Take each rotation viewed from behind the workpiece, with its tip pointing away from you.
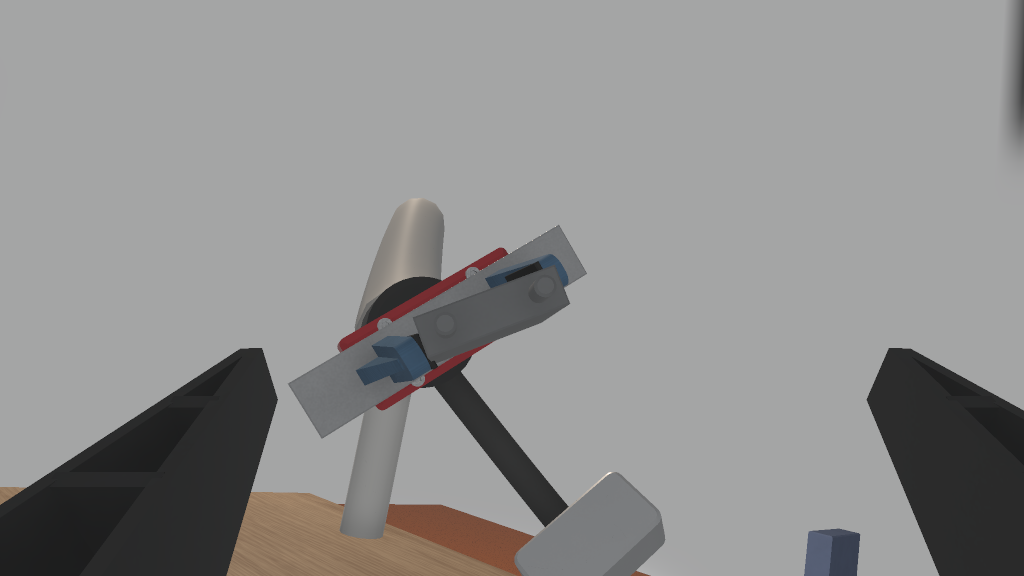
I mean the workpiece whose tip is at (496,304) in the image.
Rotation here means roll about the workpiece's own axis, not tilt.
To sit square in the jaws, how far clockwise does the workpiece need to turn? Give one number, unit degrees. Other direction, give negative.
+11
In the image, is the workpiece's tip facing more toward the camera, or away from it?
toward
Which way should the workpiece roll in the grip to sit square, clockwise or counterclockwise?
clockwise
